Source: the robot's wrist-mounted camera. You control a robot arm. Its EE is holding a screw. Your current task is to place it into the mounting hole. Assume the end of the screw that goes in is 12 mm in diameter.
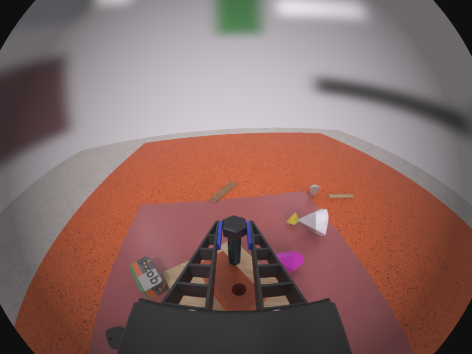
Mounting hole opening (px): [239, 289]

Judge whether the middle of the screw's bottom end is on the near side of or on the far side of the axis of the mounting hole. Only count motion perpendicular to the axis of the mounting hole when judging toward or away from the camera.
Far side

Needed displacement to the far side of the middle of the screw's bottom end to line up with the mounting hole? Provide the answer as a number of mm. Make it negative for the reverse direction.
-30.7
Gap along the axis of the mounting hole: 1.5 mm
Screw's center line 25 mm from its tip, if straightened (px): [233, 245]
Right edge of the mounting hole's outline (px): [246, 289]
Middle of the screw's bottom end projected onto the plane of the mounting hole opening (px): [234, 261]
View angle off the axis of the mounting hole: 24 degrees

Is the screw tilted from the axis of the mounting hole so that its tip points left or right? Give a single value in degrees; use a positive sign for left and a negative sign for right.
1
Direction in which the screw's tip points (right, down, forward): [0.00, 0.91, 0.41]
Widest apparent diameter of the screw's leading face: 12 px
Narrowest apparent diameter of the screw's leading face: 9 px
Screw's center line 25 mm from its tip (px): [234, 244]
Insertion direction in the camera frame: [0.02, 0.89, 0.46]

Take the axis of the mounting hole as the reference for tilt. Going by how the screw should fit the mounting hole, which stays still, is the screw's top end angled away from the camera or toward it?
The top end is angled 3 degrees away from the camera.

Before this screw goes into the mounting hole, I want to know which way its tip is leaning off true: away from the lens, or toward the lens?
Toward the lens
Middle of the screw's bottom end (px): [234, 260]

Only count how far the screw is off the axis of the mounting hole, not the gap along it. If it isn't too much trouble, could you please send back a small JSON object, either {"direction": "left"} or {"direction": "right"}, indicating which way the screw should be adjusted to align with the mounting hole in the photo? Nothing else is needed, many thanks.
{"direction": "right"}

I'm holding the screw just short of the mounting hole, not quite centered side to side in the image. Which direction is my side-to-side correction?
Rightward.
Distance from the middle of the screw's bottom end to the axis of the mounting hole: 30.9 mm
